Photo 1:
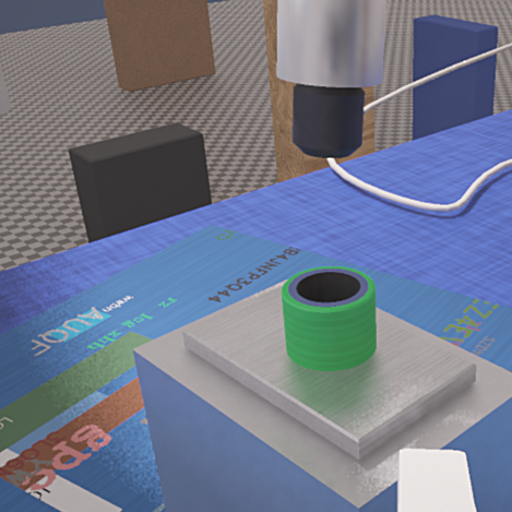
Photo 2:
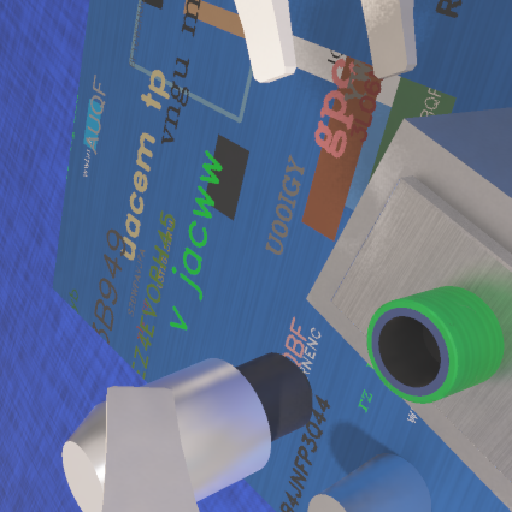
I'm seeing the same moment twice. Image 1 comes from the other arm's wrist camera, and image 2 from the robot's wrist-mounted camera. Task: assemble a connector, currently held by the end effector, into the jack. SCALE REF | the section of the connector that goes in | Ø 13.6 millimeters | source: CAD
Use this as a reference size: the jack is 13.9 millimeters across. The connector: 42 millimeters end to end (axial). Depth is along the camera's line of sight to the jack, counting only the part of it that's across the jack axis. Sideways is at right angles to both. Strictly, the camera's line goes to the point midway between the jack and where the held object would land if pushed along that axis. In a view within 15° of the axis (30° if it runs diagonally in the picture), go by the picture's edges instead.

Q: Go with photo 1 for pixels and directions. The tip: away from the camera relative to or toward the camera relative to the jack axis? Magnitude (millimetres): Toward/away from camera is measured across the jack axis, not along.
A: toward, 0.6 mm

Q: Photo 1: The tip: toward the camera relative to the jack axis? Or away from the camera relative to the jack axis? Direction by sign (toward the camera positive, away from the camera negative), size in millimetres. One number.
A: 0.6

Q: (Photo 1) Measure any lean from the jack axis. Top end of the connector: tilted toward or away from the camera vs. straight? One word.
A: away

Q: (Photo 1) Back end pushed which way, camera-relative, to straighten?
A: Toward the camera.

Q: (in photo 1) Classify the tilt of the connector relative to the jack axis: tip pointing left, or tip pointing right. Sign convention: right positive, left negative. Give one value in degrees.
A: -5

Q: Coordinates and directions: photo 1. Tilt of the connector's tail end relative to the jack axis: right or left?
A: right

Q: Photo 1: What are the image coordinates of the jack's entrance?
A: [328, 287]

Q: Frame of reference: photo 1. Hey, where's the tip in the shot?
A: [326, 152]

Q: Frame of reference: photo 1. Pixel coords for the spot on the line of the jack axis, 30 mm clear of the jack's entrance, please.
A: [321, 152]

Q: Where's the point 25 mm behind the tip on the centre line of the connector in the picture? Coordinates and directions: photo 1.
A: [332, 16]

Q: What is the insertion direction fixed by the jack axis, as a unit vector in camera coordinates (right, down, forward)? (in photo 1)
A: [0.01, 0.85, 0.52]

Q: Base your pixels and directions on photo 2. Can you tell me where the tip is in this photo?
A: [292, 385]

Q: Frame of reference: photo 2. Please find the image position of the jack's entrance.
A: [408, 351]

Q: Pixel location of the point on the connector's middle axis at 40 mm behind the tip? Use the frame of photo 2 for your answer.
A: [97, 475]

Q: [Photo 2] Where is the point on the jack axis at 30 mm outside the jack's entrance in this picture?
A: [298, 389]

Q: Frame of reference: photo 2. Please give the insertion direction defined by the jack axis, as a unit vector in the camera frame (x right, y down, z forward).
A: [0.84, -0.13, 0.53]

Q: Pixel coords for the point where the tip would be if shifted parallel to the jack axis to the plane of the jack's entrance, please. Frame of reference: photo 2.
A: [403, 348]

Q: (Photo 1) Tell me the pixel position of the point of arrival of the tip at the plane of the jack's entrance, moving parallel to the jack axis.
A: [333, 288]

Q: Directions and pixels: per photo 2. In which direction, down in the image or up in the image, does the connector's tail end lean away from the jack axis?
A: down

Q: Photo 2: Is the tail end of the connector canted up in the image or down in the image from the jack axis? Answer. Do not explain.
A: down
